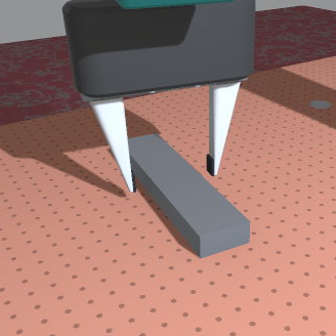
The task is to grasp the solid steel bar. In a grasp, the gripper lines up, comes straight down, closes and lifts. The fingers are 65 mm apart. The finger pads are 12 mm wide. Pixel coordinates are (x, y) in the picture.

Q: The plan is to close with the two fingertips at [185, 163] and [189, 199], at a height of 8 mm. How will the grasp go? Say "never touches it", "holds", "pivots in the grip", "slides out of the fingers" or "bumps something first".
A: bumps something first
